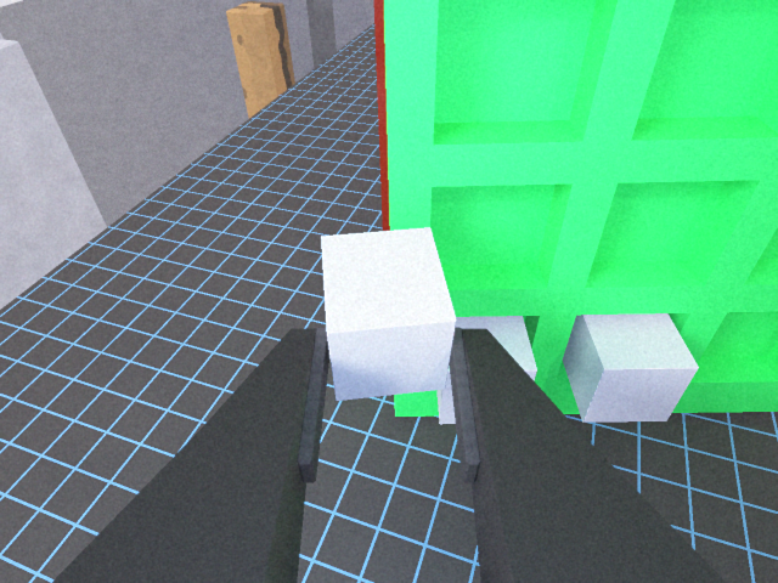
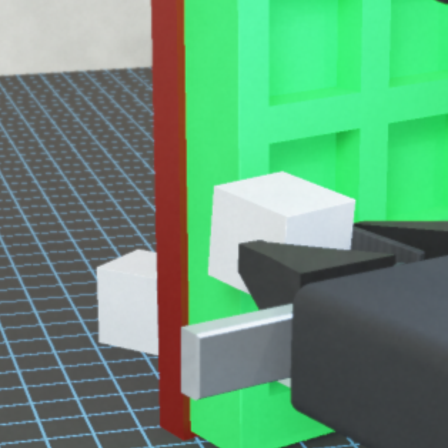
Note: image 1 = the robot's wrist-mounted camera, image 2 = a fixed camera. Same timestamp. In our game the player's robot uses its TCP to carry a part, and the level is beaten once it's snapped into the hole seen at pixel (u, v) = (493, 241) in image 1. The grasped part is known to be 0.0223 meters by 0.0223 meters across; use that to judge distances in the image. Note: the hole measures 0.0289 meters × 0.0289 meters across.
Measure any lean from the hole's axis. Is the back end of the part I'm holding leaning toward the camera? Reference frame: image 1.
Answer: No.
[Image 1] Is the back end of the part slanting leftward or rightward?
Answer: It slants rightward.
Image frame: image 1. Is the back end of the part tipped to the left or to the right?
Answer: right
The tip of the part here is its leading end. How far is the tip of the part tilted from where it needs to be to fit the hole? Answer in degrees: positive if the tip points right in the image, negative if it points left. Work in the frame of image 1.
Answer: -6°
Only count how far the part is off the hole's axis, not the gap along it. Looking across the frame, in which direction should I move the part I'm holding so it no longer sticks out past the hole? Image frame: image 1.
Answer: To the right.
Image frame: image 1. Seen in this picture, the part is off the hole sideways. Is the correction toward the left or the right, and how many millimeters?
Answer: Toward the right, 26 mm
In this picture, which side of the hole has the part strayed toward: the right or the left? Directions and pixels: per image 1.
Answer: It has strayed toward the left.
